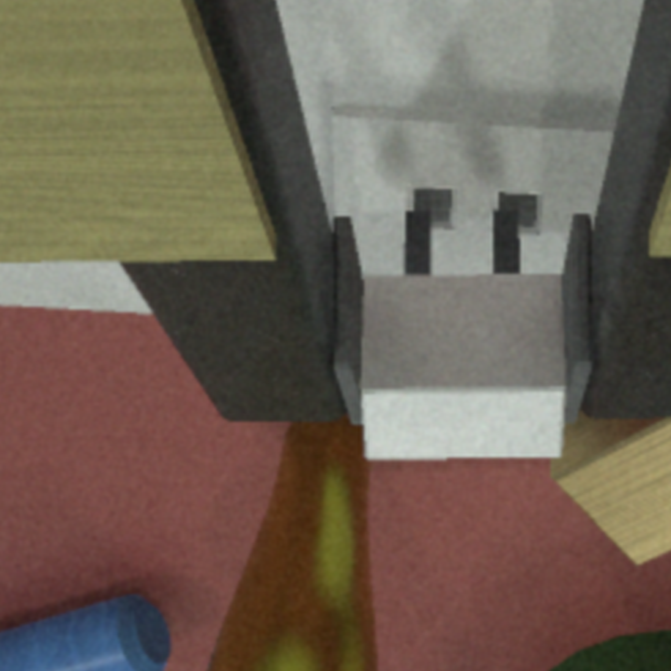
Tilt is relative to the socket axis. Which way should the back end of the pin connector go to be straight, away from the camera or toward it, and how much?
Toward the camera, 7 degrees.
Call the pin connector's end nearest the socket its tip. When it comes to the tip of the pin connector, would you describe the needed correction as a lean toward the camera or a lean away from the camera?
Away
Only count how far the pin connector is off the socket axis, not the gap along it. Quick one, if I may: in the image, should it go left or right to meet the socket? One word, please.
right
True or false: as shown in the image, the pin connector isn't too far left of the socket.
False
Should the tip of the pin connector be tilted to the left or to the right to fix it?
The tip should be tilted to the right.
